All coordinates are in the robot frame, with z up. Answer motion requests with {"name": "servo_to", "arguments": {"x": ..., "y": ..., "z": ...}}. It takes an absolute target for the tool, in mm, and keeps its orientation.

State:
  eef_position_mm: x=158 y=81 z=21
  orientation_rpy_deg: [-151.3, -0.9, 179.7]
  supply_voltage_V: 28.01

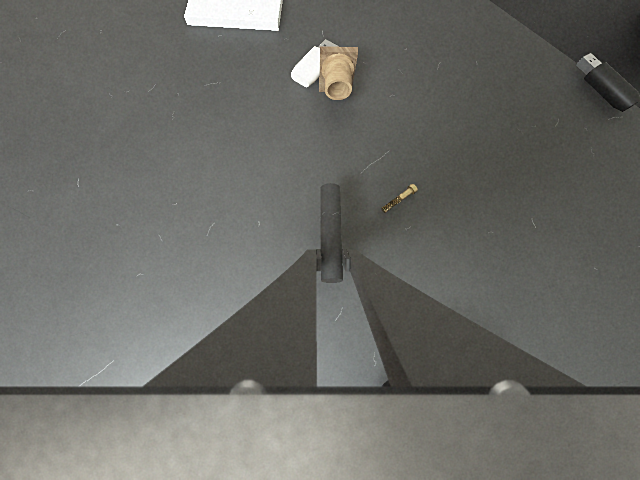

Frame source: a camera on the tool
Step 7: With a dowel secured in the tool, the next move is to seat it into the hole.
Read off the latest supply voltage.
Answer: 28.01 V
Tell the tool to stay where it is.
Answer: {"name": "servo_to", "arguments": {"x": 158, "y": 81, "z": 21}}
